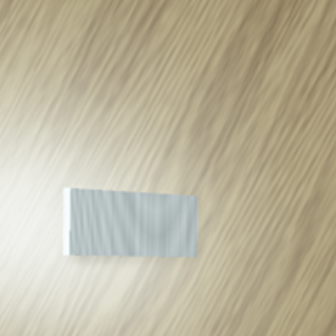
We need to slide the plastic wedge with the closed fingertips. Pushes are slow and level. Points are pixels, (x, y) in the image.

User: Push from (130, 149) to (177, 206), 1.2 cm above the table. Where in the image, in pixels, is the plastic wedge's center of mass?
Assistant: (114, 224)

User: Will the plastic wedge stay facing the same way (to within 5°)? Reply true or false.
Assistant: false
